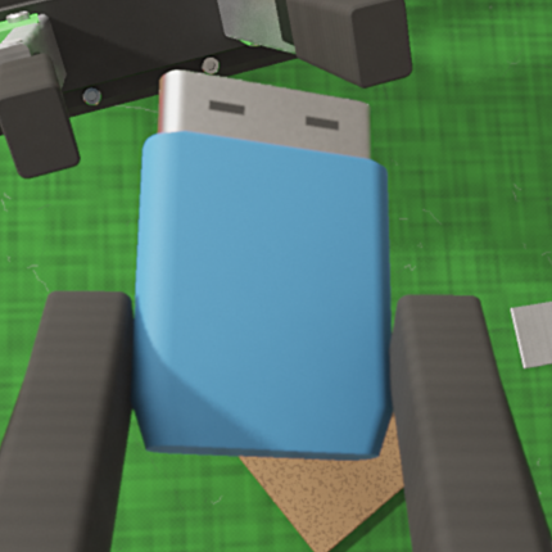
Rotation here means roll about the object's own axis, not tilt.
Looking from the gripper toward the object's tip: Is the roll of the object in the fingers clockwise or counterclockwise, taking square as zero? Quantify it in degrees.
16° clockwise
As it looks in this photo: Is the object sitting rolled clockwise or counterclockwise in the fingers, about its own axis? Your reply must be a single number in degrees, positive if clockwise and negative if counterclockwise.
16
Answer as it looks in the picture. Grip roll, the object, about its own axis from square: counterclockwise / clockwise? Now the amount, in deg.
16° clockwise
